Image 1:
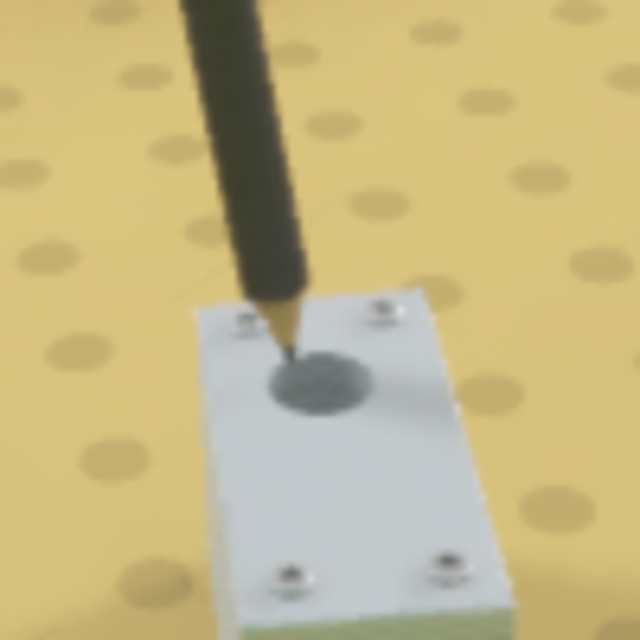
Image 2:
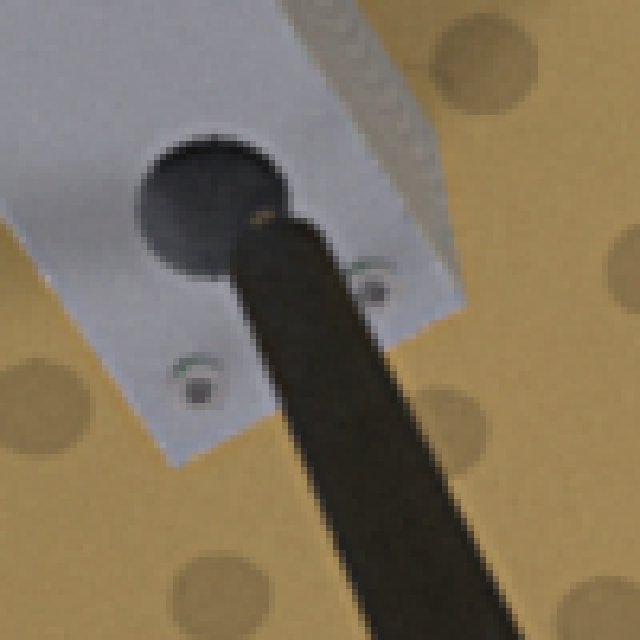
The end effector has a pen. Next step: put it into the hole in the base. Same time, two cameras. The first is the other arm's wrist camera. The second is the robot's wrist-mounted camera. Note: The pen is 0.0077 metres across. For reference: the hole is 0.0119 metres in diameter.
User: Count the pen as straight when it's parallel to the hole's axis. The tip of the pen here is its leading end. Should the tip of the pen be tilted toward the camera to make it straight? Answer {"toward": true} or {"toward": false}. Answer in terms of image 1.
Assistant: {"toward": false}
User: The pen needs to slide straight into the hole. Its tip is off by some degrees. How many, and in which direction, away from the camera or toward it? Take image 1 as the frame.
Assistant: 2 degrees, toward the camera.
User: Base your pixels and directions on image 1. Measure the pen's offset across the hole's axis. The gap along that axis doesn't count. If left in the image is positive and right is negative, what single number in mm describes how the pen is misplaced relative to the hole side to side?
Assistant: +3.2 mm
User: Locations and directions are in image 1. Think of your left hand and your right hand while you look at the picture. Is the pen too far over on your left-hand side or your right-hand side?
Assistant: It's too far over on the left-hand side.
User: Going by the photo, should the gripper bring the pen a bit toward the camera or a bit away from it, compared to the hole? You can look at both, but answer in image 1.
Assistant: A bit toward the camera, 1.3 mm.
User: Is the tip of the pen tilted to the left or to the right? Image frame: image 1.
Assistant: The tip is tilted to the right.
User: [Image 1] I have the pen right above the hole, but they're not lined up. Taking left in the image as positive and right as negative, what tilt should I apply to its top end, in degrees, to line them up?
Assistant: -9°
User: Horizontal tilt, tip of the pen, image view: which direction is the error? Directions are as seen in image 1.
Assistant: Right
